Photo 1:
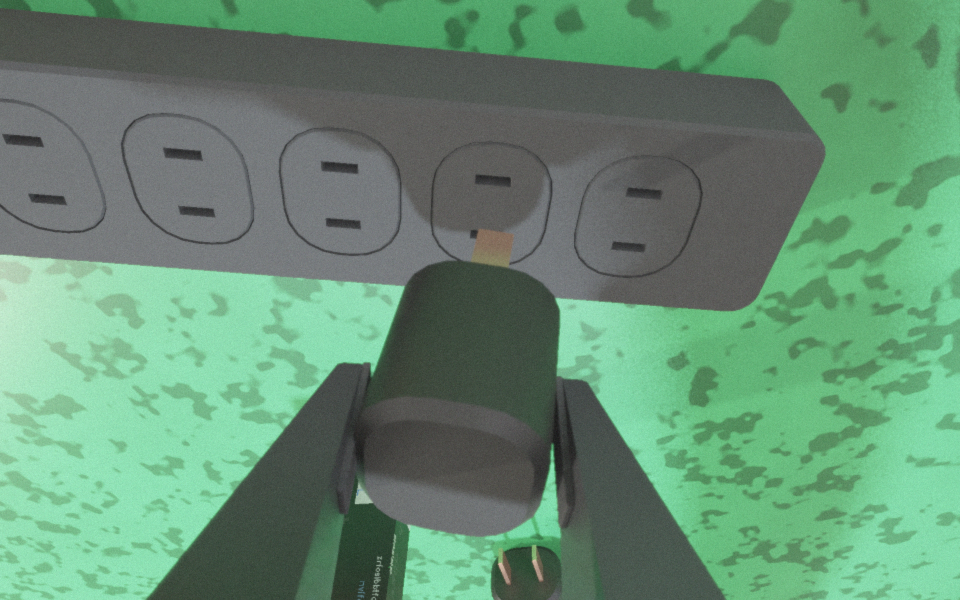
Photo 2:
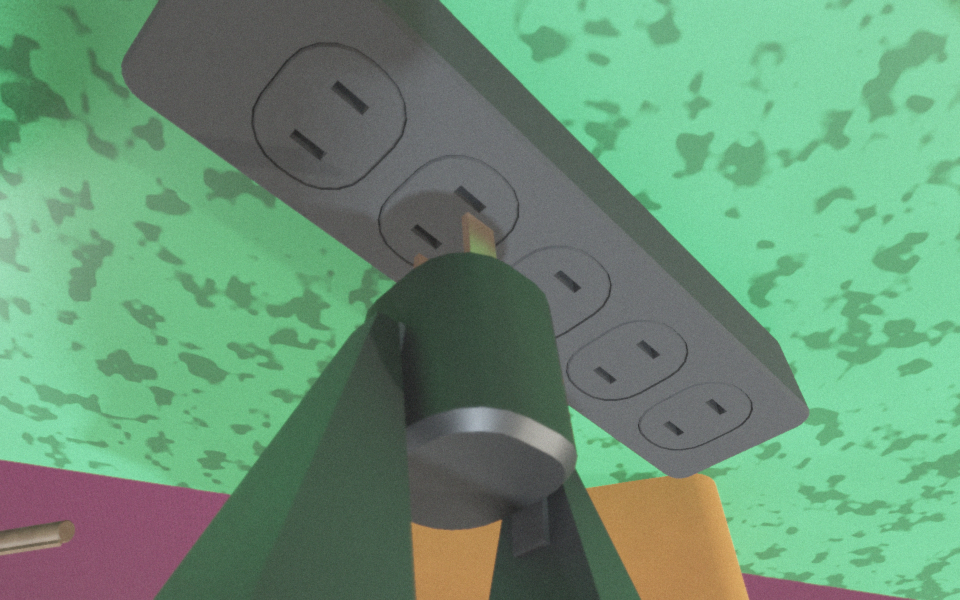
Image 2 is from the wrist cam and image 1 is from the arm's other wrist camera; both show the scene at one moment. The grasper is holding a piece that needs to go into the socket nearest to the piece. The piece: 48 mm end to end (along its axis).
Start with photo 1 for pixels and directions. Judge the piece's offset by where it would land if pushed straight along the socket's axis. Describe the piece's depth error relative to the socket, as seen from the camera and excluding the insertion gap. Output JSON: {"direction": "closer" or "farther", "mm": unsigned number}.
{"direction": "farther", "mm": 3}
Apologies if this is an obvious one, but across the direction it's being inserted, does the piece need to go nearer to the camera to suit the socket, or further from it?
nearer
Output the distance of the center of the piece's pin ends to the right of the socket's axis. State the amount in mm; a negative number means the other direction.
+1
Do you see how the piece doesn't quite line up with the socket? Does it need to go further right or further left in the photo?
It needs to go further left.
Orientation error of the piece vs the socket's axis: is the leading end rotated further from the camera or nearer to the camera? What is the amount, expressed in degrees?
1° further
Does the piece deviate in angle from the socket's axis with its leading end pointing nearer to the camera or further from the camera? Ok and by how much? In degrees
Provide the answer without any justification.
1° further
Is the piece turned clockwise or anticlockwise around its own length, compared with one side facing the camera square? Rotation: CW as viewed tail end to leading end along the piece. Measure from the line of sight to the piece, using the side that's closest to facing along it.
anticlockwise
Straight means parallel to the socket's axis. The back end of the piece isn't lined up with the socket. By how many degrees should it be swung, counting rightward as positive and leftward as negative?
+7°
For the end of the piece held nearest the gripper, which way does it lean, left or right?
left
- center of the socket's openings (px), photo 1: (490,209)
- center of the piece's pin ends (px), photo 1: (492,261)
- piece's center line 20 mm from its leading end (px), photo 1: (477,336)
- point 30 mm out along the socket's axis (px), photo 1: (488,312)
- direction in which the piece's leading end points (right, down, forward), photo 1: [0.14, -0.65, 0.75]
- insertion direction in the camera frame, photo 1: [0.02, -0.66, 0.75]
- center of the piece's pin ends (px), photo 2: (452,243)
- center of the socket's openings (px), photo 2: (447,218)
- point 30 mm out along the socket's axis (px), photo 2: (437,322)
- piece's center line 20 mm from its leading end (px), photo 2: (457,325)
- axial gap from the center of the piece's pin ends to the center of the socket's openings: 12 mm
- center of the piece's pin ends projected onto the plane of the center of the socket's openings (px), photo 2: (456,205)
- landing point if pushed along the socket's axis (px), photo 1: (493,223)
